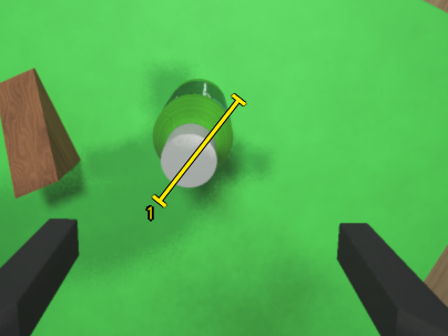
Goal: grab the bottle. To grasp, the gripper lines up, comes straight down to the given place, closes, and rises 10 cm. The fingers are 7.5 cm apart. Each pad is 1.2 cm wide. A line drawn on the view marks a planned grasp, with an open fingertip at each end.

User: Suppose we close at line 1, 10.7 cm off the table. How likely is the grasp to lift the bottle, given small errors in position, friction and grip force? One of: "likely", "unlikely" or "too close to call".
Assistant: likely
